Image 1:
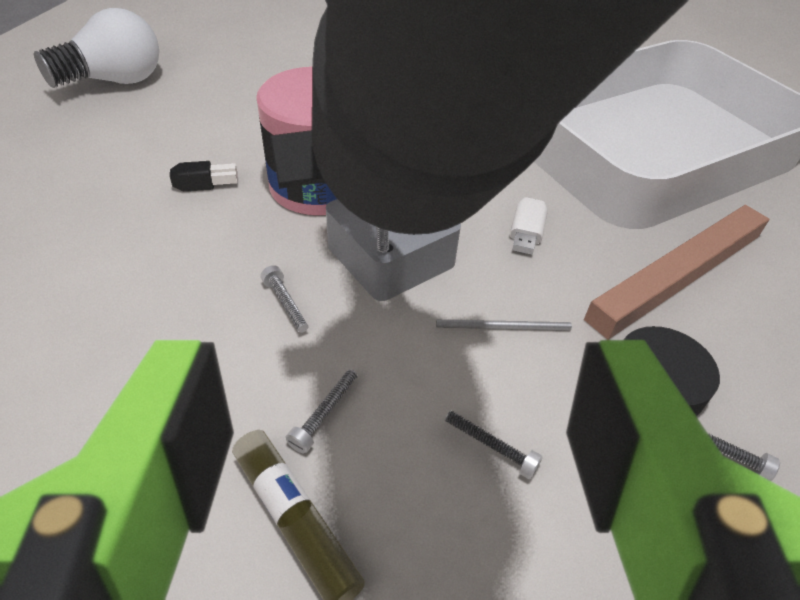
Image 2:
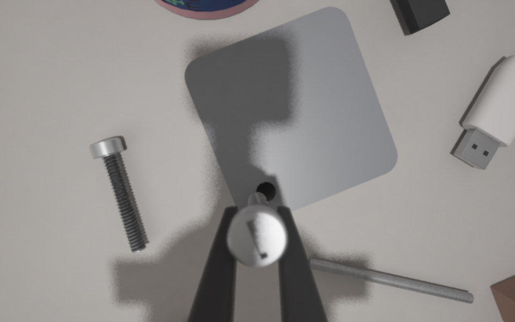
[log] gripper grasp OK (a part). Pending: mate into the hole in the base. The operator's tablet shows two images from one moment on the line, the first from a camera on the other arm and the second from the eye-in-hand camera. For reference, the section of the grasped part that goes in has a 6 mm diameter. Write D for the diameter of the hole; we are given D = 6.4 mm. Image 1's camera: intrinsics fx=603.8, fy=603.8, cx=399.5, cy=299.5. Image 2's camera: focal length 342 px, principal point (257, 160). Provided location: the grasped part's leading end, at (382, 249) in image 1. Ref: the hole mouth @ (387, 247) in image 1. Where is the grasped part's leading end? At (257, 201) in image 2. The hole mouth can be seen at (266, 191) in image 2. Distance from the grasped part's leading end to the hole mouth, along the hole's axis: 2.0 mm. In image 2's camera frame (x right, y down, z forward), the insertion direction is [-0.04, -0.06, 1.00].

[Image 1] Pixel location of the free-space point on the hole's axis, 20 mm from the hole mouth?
(388, 217)
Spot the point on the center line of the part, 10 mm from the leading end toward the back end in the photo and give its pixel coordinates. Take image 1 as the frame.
(382, 234)
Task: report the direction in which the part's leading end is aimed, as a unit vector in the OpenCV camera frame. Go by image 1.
[-0.01, 0.68, 0.74]
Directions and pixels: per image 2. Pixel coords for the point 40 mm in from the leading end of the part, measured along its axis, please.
(257, 234)
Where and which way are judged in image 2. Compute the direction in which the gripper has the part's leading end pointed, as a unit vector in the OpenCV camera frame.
[0.00, -0.05, 1.00]
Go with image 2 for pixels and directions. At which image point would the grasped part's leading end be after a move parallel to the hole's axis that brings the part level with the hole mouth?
(257, 200)
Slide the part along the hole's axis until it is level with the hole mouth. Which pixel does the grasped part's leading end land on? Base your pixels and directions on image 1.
(382, 252)
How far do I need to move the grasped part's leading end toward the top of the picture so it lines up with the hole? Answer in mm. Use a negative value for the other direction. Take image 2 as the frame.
+2.6
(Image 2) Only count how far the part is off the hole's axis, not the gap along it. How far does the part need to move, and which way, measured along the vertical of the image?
2.6 mm toward the top
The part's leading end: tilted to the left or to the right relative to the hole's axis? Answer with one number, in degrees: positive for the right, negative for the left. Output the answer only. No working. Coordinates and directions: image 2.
+2
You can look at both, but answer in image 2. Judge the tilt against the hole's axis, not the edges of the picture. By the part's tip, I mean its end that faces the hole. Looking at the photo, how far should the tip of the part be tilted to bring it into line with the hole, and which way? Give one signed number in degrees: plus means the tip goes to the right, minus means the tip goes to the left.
-2°
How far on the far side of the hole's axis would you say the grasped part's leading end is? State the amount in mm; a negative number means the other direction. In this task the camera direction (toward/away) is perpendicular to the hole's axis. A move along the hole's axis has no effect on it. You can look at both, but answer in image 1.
-3.2
